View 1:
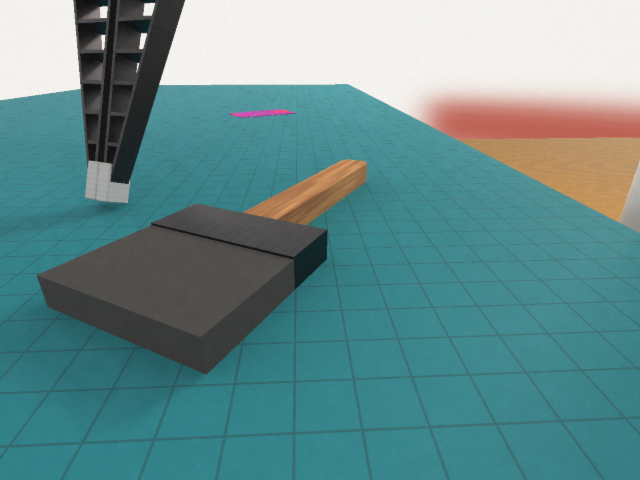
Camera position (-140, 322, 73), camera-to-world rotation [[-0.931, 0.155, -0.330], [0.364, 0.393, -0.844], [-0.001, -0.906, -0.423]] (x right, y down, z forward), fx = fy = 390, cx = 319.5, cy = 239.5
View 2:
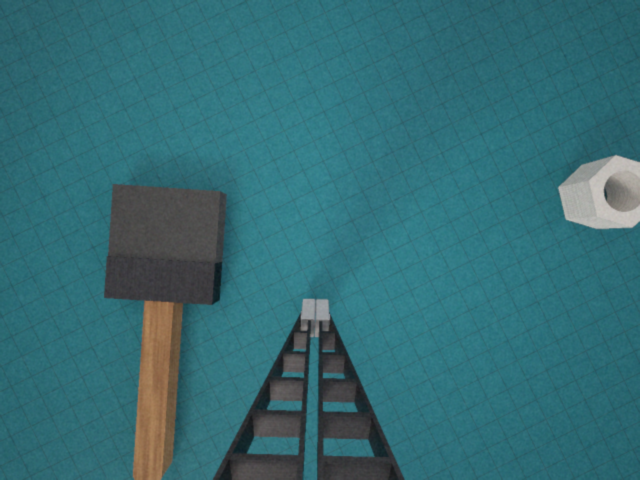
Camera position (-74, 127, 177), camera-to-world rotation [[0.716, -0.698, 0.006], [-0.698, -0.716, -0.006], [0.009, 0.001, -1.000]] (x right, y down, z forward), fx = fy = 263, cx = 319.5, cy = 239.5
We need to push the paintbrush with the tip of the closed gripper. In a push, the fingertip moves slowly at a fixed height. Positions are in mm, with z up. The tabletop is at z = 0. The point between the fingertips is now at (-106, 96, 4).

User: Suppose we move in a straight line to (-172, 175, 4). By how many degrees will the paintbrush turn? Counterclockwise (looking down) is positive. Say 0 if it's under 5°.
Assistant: 0
